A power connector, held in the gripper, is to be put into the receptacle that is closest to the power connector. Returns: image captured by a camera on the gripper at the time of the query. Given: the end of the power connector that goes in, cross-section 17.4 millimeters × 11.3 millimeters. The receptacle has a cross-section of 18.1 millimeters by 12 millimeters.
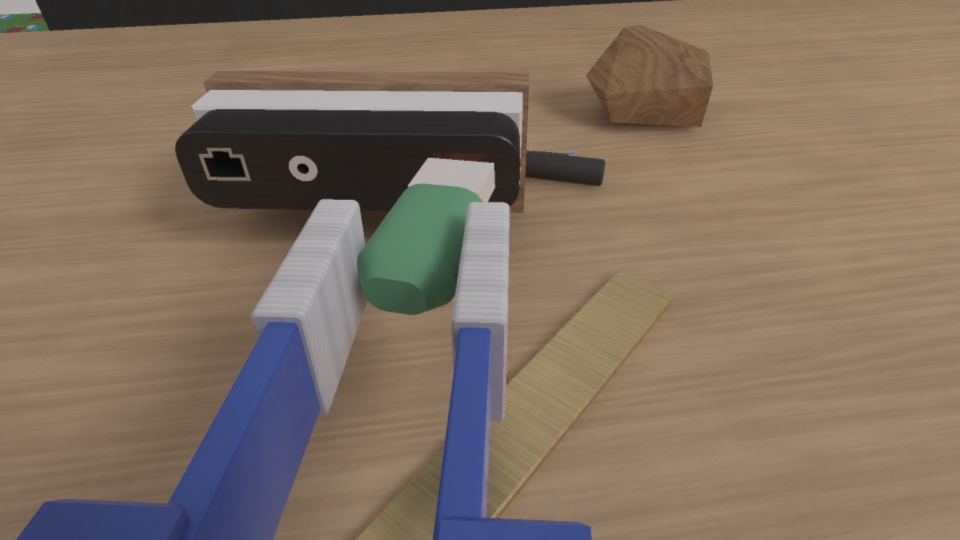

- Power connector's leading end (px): (462, 179)
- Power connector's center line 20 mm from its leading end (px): (438, 221)
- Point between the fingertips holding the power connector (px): (417, 248)
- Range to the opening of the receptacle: 17.7 cm
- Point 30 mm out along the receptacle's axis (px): (454, 223)
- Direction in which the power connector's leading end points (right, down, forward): [0.26, -0.61, 0.75]
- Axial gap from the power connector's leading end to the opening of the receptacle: 30 mm
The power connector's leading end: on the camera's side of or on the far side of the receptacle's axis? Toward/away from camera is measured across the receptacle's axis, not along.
Camera's side
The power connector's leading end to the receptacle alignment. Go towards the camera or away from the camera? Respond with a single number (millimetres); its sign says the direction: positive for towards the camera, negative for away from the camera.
-14
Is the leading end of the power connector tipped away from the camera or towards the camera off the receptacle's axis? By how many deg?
2° towards
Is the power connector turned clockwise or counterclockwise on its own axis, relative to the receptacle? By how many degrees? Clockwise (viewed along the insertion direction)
2° counterclockwise
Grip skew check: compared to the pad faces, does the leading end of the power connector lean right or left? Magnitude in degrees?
12° right
